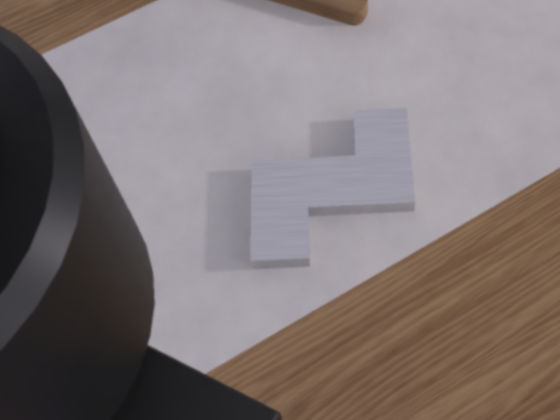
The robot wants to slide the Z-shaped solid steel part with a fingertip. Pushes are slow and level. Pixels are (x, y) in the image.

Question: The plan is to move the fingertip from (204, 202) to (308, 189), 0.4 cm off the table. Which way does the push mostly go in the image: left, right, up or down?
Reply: right

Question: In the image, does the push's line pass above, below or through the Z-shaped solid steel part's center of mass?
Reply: Through it

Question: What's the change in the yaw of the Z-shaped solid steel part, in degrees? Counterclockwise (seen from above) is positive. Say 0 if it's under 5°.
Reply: 0
